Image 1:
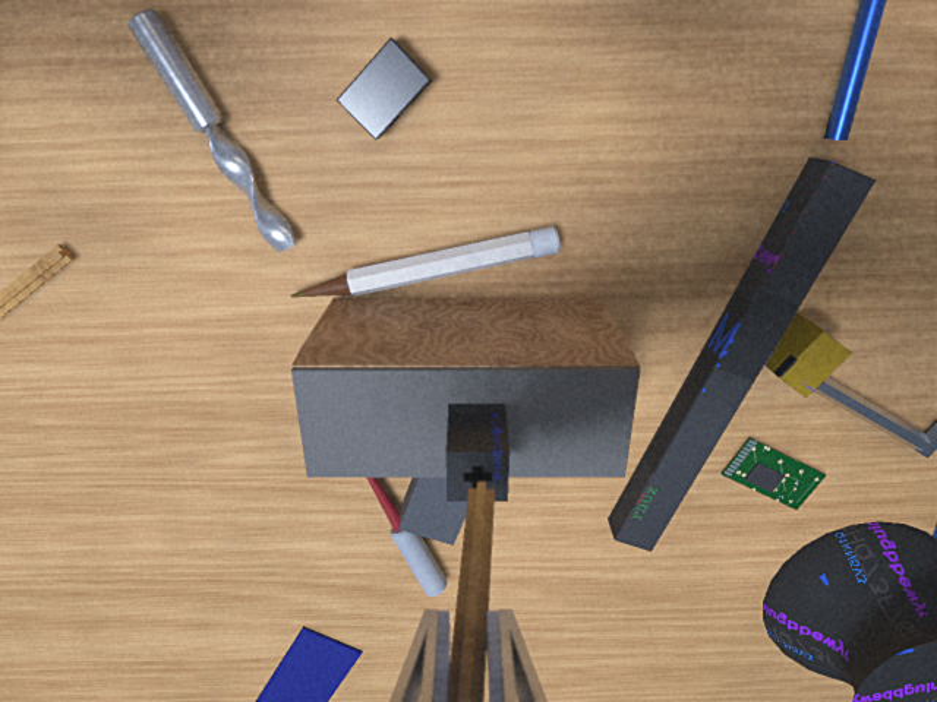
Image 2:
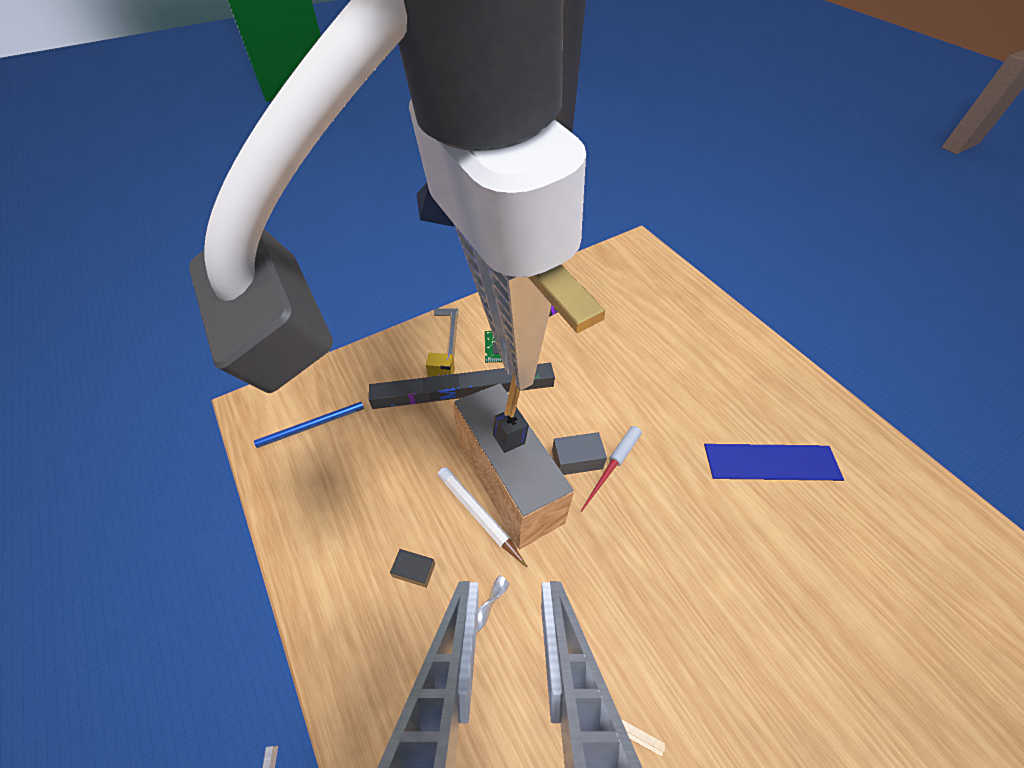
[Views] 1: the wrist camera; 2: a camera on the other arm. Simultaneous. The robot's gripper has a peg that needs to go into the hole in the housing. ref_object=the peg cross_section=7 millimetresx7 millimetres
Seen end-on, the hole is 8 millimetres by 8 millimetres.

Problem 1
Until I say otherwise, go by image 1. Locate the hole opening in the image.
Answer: (477, 477)
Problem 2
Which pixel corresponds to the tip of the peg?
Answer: (481, 492)
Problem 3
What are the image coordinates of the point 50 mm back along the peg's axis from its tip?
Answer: (468, 658)
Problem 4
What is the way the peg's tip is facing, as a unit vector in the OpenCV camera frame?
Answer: [0.07, -0.47, 0.88]
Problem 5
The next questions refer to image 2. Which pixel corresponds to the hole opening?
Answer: (511, 420)
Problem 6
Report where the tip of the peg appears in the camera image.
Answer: (509, 413)
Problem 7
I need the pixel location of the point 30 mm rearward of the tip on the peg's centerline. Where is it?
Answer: (515, 388)
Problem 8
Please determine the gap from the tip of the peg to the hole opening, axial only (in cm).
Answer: 0.9 cm
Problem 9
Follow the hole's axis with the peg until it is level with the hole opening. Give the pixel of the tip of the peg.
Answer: (508, 420)
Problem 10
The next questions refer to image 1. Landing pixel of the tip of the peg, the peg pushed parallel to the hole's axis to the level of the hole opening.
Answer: (481, 471)
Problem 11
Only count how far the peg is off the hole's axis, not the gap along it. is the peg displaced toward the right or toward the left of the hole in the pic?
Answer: toward the right
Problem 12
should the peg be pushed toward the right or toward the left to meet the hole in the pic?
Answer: toward the left
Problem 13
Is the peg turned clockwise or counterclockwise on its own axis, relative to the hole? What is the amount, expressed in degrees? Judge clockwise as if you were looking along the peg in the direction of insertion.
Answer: 0.0°
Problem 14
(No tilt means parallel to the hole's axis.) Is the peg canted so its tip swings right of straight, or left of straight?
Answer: Right
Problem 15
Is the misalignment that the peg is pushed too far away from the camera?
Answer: No
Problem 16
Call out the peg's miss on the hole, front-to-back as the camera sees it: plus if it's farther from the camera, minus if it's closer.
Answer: -2 mm
